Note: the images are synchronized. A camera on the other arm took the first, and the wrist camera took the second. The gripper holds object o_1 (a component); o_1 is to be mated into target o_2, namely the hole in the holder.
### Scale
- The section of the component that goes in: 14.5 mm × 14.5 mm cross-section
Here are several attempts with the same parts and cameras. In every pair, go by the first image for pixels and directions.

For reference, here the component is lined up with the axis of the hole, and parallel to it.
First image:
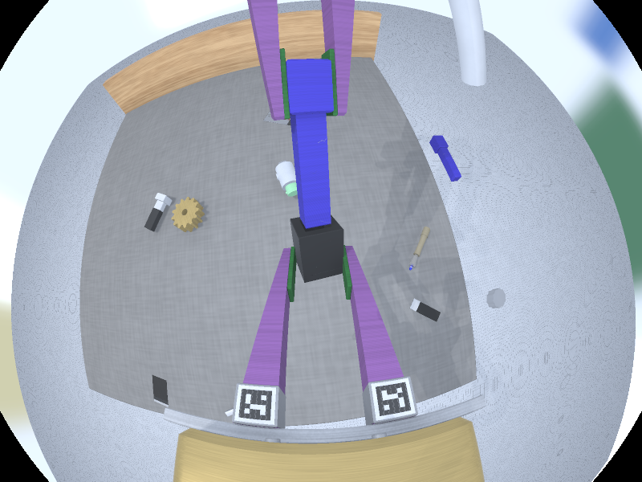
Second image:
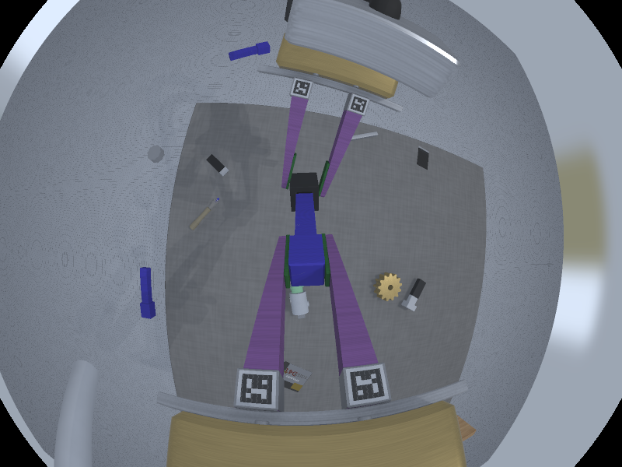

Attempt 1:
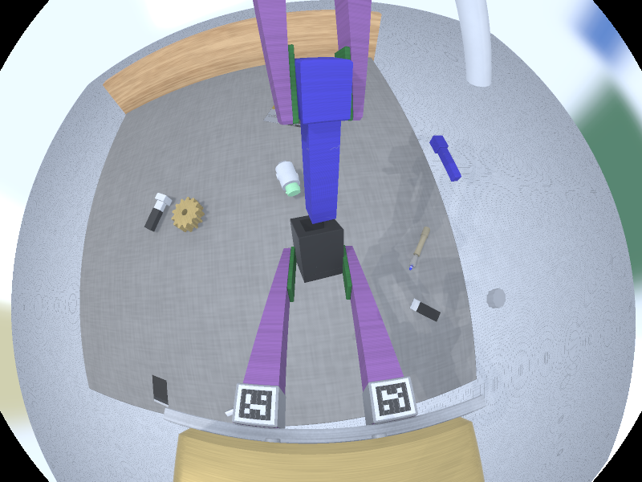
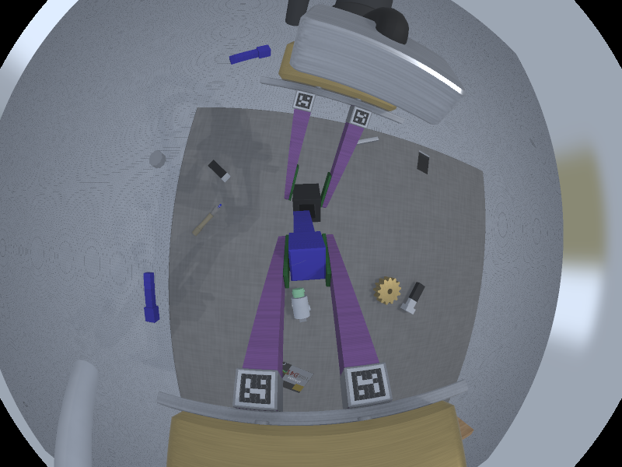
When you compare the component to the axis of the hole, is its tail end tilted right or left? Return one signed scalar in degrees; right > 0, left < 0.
2

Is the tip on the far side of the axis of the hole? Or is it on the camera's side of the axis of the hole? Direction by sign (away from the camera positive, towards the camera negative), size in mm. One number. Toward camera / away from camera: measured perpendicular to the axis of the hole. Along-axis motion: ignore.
6.8

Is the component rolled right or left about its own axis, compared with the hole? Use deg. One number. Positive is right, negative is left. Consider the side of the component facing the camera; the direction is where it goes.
0

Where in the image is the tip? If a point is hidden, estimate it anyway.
(320, 214)

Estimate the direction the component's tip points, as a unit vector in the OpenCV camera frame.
[0.01, 0.65, 0.76]

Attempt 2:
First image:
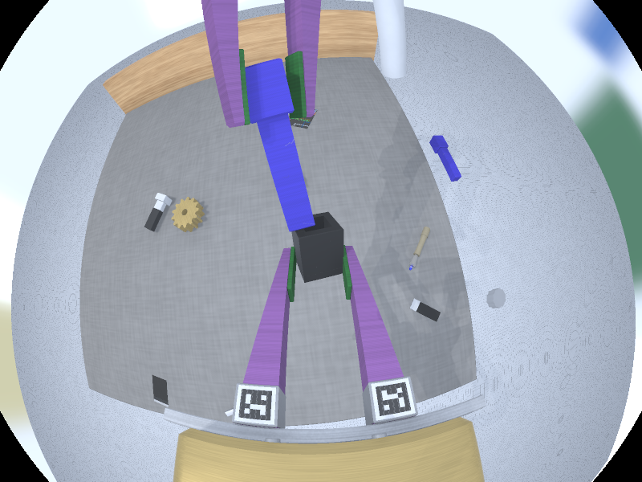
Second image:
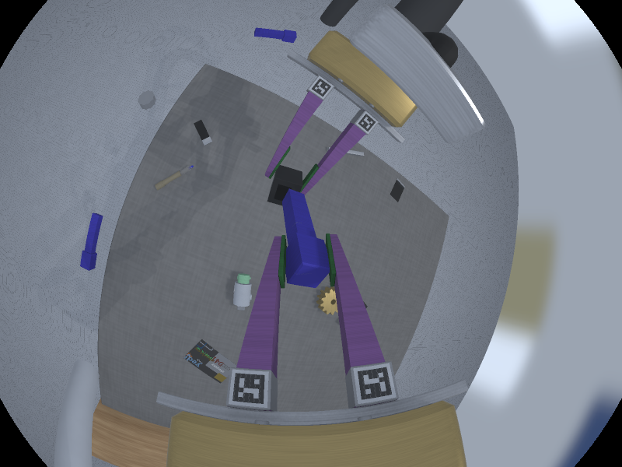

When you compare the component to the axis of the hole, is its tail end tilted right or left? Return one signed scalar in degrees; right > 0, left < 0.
-8

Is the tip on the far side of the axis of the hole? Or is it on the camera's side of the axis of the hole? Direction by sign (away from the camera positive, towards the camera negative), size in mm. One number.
-1.5

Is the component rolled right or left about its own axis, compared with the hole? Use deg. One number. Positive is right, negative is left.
-8

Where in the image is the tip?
(301, 223)

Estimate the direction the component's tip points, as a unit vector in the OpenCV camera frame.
[0.20, 0.81, 0.55]
